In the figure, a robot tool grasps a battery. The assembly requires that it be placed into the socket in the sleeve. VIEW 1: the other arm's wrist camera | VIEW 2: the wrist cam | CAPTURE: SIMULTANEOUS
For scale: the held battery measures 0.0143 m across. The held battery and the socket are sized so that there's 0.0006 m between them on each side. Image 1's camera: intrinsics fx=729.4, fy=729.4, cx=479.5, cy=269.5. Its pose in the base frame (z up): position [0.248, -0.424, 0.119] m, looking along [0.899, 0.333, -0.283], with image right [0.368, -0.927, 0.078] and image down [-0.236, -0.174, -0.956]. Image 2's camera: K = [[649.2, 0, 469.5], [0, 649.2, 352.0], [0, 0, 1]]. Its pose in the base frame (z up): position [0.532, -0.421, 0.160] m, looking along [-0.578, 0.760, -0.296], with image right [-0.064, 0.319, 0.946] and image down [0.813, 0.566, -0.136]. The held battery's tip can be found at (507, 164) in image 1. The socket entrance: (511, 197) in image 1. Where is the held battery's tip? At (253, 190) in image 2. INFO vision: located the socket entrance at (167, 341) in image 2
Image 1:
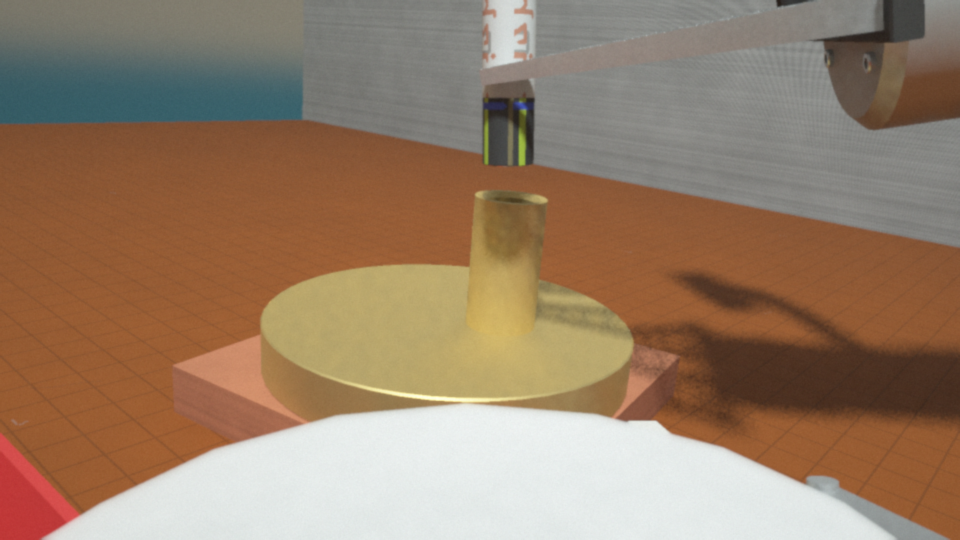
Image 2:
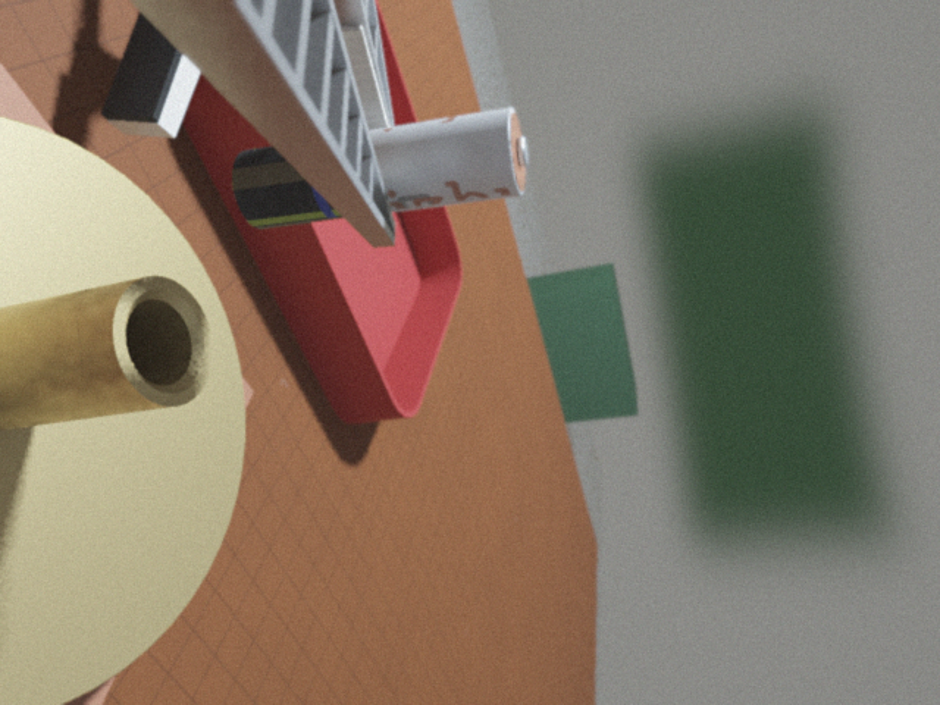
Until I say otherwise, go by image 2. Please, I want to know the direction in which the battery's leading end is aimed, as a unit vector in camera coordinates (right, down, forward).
[-0.97, 0.07, 0.24]
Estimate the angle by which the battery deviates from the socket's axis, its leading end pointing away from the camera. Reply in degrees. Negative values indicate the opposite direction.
-2.5
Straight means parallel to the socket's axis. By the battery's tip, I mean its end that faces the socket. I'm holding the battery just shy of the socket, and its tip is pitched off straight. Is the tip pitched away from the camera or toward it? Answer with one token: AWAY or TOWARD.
TOWARD
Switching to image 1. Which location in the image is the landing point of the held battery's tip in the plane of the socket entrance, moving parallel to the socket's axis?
(503, 214)
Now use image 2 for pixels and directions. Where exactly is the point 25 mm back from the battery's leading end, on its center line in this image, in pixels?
(378, 172)
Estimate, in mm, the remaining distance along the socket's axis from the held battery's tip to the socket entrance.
14.3 mm
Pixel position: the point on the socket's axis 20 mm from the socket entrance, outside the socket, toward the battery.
(264, 324)
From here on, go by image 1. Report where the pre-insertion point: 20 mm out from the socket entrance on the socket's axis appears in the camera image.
(517, 134)
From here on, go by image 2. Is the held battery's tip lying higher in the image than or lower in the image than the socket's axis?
higher
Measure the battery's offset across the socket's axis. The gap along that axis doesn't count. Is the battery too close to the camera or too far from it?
Too far
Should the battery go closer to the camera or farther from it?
Closer
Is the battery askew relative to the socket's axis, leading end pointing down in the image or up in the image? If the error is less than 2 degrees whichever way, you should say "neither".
up
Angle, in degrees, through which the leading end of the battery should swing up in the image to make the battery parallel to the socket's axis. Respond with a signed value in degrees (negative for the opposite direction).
-4.7
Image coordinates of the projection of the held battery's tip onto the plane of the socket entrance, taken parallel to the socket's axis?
(190, 205)
